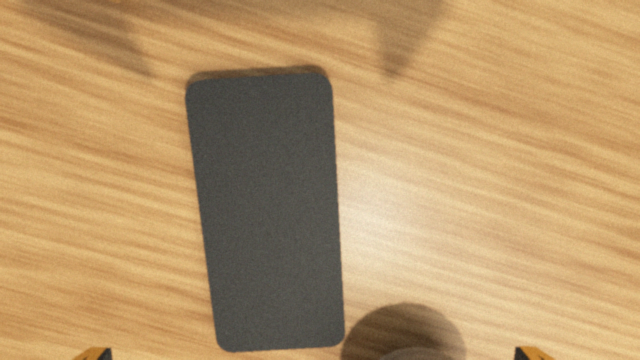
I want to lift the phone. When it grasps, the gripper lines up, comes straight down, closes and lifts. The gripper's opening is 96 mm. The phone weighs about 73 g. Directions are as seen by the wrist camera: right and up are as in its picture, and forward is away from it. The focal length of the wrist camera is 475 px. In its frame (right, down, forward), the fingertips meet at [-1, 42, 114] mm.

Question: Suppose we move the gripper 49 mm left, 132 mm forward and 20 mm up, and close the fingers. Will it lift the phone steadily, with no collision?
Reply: No

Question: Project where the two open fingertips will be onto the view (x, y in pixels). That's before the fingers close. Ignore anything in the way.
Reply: [128, 221] and [314, 221]
